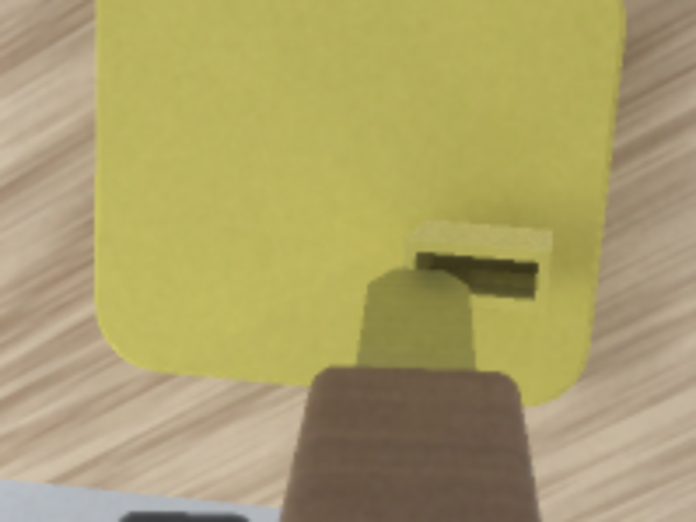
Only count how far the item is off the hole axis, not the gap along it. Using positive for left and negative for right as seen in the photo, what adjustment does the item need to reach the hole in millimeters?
-7.5 mm

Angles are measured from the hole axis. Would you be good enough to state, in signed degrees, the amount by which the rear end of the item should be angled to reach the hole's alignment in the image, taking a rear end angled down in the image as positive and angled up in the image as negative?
-10°

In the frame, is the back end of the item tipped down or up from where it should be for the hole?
down

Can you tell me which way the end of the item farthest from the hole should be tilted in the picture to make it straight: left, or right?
Left

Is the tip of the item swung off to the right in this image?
No.
